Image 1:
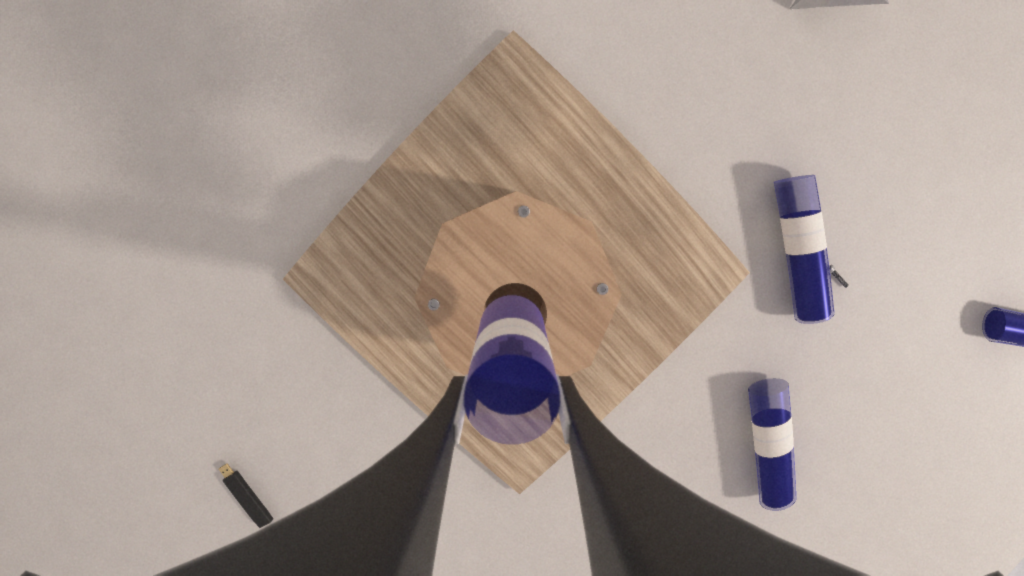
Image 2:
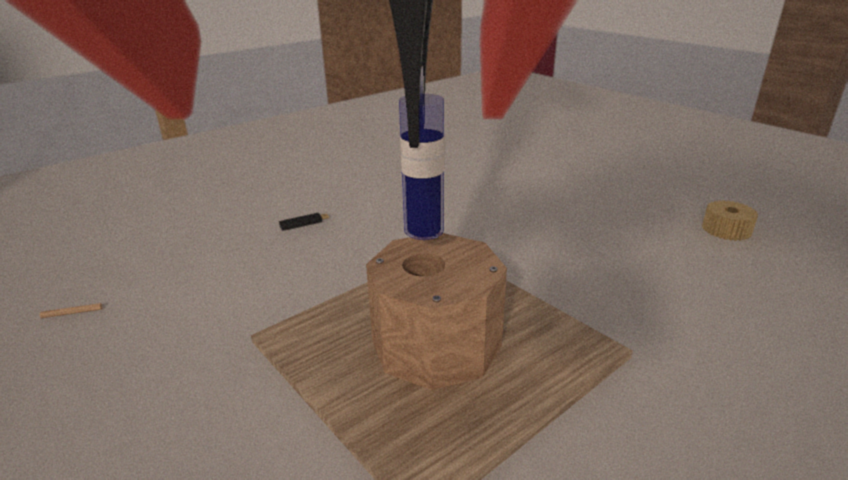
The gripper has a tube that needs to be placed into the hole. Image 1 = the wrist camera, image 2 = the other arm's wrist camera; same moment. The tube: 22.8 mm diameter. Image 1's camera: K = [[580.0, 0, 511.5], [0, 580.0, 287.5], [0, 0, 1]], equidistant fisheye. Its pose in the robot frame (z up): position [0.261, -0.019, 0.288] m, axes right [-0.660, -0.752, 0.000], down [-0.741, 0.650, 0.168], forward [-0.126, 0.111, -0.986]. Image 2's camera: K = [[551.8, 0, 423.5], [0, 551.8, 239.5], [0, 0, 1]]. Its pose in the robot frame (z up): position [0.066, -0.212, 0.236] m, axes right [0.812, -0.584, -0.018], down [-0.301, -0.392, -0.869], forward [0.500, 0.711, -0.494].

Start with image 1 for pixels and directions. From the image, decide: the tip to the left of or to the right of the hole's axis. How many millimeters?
left, 1.2 mm
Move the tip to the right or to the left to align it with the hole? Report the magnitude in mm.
right, 1.2 mm
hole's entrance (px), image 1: (515, 314)
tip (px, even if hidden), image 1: (511, 325)
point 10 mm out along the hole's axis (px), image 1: (515, 320)
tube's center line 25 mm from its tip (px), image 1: (511, 344)
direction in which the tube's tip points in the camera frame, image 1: [0.00, -0.17, 0.99]
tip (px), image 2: (424, 231)
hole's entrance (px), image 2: (423, 264)
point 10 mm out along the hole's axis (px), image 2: (423, 249)
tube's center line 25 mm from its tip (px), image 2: (423, 191)
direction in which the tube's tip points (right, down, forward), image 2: [0.02, 0.87, 0.49]
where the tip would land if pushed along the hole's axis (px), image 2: (424, 263)
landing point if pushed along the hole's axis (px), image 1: (511, 313)
